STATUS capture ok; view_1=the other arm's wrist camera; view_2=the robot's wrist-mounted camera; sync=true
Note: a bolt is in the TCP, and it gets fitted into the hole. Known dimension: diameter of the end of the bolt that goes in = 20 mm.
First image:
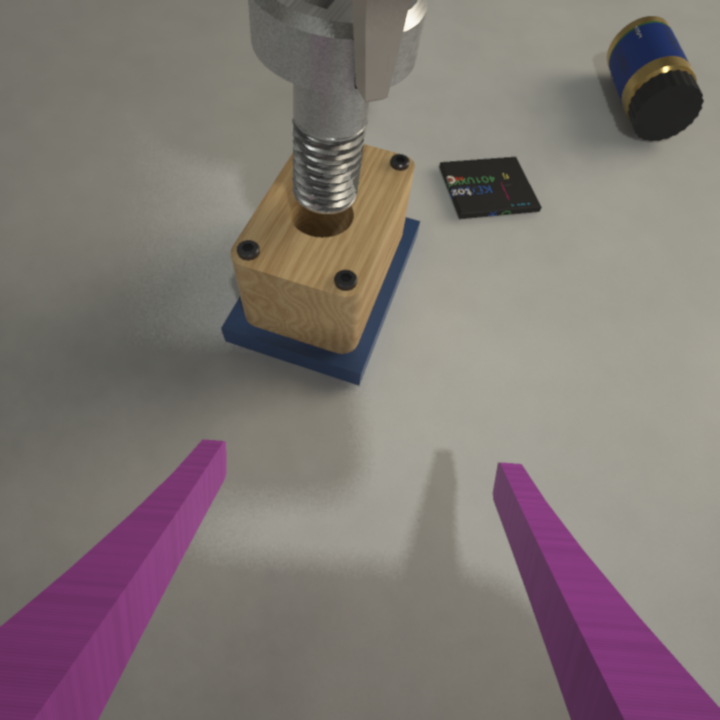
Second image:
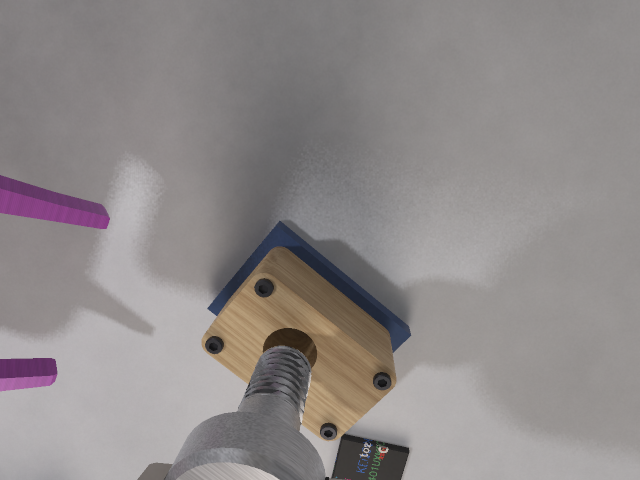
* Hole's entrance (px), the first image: (322, 213)
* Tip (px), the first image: (324, 192)
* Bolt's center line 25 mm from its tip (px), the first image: (330, 118)
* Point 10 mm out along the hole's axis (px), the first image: (321, 189)
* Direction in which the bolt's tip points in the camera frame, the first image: [-0.12, 0.49, 0.86]
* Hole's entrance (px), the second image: (289, 352)
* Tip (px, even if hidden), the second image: (284, 368)
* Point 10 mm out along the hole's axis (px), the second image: (285, 367)
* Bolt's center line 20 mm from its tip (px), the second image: (272, 407)
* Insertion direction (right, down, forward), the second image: [0.08, -0.28, 0.96]
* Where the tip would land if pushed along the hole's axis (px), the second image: (288, 354)
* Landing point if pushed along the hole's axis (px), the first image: (325, 214)
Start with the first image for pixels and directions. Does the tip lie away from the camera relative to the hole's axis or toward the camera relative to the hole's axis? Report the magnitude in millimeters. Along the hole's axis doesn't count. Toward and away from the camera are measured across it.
0.1 mm toward
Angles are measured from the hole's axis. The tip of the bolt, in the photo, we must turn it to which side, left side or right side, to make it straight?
right
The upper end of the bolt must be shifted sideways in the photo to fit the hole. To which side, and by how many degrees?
Left, 3°
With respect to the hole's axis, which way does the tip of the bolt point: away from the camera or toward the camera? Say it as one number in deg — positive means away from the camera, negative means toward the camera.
+1
